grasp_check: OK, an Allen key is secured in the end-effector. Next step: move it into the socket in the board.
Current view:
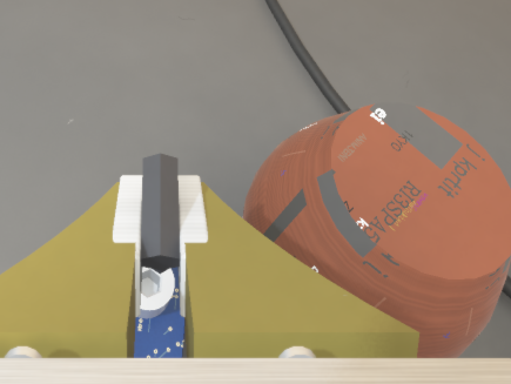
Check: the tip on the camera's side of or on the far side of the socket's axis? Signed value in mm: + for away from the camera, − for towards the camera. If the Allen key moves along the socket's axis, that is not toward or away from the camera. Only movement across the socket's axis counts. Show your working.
Tip at (160, 258), socket at (149, 281)
Gap along the axis ≈ 44.1 mm
Pushed straight in, it lands at (145, 301)
Its miss has a component of 20.1 px towards the camera
Scale that way ≈ 3.17 px/mm
Offset = 20.1 / 3.17 = 6.3 mm
Answer: -6.3

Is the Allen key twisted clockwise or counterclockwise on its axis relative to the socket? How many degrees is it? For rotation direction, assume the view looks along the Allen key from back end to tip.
counterclockwise, 7°
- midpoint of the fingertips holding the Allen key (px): (160, 200)
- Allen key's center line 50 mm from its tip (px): (160, 173)
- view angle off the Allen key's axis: 18°
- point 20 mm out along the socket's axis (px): (155, 262)
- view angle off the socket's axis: 16°
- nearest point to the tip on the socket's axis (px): (164, 235)
